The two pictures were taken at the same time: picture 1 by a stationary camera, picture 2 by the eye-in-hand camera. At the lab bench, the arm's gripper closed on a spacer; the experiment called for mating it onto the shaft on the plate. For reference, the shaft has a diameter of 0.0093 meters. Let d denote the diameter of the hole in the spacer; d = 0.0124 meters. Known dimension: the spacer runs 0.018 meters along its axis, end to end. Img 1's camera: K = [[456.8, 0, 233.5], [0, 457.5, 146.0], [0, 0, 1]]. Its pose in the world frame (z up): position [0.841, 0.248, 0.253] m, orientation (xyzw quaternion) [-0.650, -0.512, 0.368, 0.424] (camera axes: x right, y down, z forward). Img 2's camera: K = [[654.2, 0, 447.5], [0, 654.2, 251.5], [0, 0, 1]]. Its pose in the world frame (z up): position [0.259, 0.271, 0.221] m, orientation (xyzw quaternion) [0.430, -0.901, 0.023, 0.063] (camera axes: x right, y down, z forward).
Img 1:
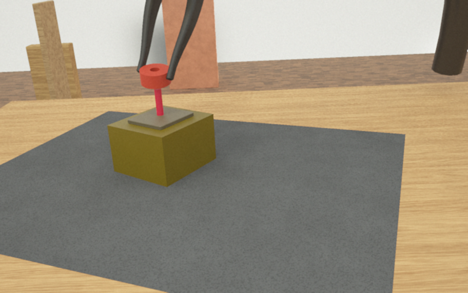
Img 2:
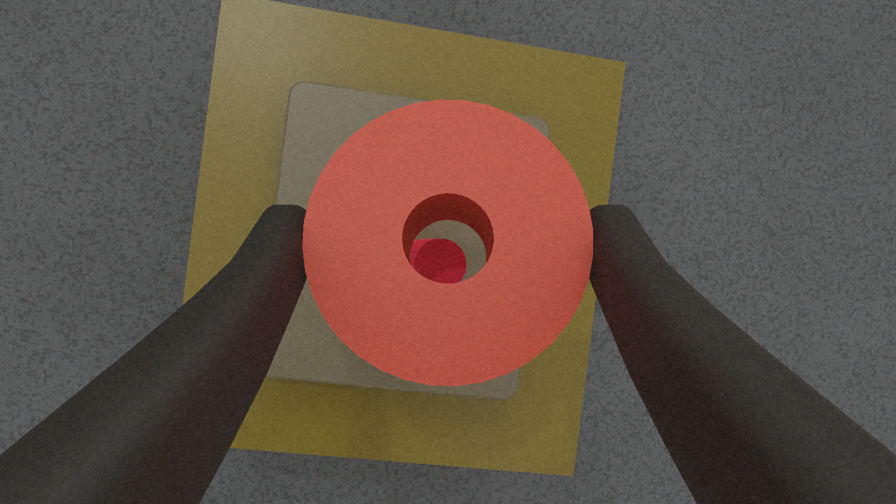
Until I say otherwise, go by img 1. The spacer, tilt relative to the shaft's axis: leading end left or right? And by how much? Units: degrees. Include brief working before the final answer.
Leading end at (156, 82)
10 mm back along its center line: (155, 75)
If it were straight, that would be at (155, 74)
The difference has a component of 0.0 px right
At about 0.78 px/mm, that's 0.0 / 0.78 = 0.0 mm
Its back end leans asin(0.0 / 10) = 0° that way
So: 0°
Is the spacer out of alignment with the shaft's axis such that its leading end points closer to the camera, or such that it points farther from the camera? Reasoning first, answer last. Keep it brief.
If it were straight, the spacer would be seen about 77° from end-on
It's seen about 65° from end-on
Its back end leans 77 - 65 = 12° closer to the camera, so its leading end points farther from the camera
So: Farther
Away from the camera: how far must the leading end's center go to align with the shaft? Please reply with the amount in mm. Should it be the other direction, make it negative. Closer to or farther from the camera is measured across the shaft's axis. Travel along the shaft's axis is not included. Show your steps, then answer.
Leading end at (156, 82), shaft at (157, 88)
Gap along the axis ≈ 8.9 mm
Pushed straight on, it lands at (156, 89)
Its miss has a component of 0.2 px closer to the camera
Scale that way ≈ 0.19 px/mm
Offset = 0.2 / 0.19 = 1.1 mm
So: 1.1
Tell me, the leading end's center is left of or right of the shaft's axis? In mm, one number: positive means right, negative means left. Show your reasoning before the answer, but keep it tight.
Leading end at (156, 82), shaft at (157, 88)
Gap along the axis ≈ 8.9 mm
Pushed straight on, it lands at (156, 89)
Its miss has a component of 0.7 px left
Scale that way ≈ 0.77 px/mm
Offset = 0.7 / 0.77 = 0.9 mm
So: -0.9
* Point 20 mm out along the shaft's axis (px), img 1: (155, 73)
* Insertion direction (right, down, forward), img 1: [0.04, 0.93, 0.37]
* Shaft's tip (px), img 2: (440, 264)
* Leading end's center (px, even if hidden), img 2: (448, 257)
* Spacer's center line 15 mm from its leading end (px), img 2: (447, 241)
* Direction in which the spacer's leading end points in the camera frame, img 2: [0.00, 0.16, 0.99]
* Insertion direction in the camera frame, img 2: [-0.13, -0.01, 0.99]
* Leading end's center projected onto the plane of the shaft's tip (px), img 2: (441, 256)
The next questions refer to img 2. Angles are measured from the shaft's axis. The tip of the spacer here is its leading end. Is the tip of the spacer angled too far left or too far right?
Too far right
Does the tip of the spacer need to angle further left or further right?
Further left
